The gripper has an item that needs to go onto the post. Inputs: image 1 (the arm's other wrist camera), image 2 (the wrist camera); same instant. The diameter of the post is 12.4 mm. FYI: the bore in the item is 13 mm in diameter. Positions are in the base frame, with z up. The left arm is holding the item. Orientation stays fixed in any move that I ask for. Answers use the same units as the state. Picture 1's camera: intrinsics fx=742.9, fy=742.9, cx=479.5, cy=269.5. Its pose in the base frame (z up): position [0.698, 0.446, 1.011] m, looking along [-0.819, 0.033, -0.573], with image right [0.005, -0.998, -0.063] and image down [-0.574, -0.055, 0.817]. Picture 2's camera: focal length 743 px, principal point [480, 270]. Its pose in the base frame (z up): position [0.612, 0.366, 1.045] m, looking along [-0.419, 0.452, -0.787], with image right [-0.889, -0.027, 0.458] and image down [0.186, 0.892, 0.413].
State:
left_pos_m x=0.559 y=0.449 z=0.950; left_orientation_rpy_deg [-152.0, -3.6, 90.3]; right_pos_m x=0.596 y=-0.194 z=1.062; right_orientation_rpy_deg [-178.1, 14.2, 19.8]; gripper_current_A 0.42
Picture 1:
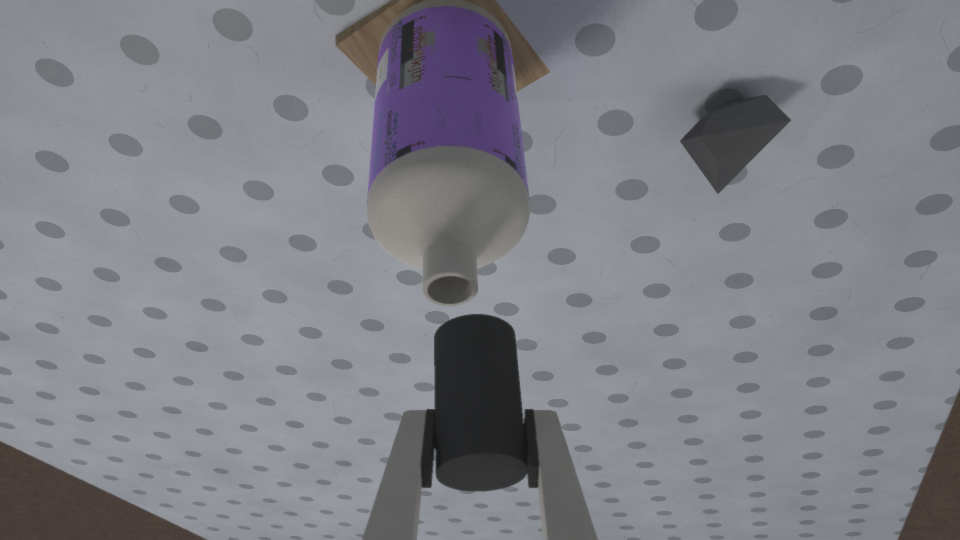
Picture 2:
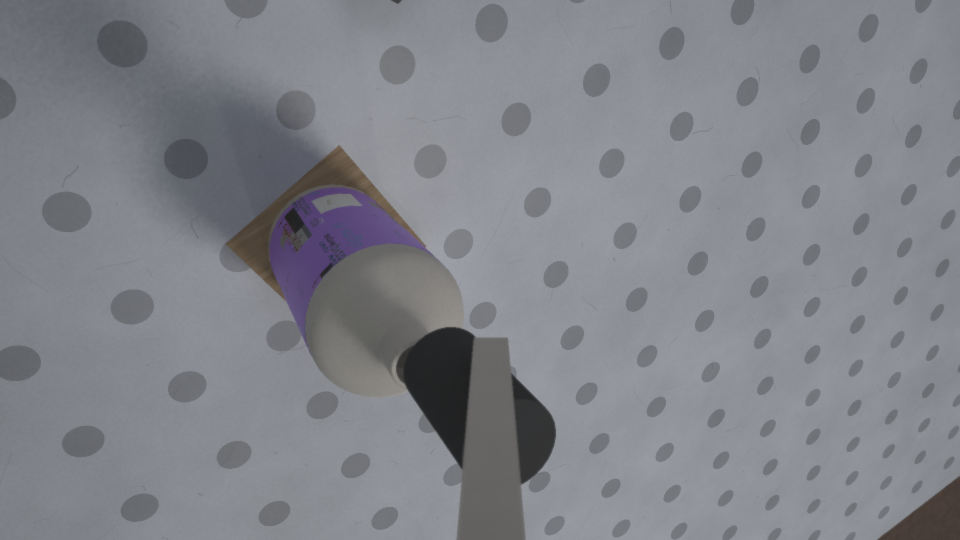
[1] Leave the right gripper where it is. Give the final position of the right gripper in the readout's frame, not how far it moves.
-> x=0.596 y=-0.194 z=1.062
